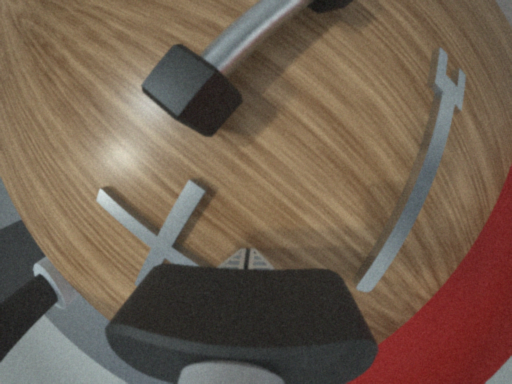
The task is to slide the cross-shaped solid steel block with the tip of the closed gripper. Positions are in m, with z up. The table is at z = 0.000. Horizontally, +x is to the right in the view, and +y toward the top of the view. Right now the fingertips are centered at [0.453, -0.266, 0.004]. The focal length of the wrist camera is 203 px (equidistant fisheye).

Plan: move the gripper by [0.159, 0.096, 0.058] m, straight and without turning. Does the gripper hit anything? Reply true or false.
false

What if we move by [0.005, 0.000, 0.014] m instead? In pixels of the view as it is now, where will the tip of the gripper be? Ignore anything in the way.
[253, 263]
